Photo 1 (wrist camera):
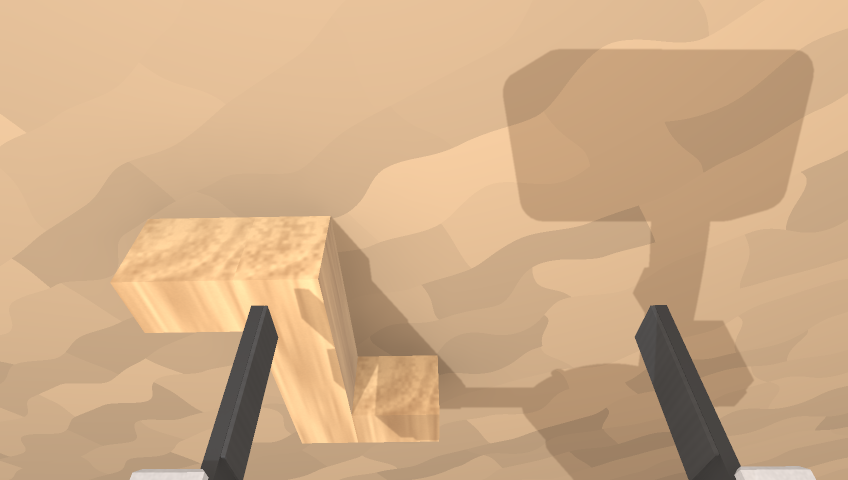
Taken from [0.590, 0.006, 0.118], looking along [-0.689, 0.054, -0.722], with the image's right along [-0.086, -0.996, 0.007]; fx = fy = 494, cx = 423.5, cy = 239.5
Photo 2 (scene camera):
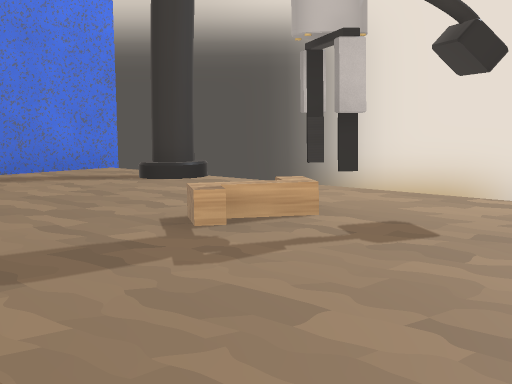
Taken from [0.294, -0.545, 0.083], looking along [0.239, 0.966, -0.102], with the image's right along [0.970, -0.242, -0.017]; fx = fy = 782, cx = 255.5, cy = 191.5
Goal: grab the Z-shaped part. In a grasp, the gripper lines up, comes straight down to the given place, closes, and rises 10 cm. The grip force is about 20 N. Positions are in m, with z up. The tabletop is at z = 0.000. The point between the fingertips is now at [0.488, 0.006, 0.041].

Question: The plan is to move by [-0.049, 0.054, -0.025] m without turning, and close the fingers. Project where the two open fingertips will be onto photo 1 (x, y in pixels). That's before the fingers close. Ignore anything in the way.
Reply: [182, 357] and [440, 356]

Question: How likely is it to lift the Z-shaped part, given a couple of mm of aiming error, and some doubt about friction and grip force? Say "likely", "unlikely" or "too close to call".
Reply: likely

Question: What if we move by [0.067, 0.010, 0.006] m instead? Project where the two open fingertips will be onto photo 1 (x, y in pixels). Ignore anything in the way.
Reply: [75, 94] and [686, 96]

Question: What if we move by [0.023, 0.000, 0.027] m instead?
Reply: [203, 366] and [718, 365]

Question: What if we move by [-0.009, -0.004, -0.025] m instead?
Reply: [315, 271] and [623, 271]

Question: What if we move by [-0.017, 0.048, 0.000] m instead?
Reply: [125, 368] and [457, 367]

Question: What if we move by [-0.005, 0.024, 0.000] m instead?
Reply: [189, 337] and [545, 337]

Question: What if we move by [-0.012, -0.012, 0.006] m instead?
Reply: [327, 364] and [686, 363]
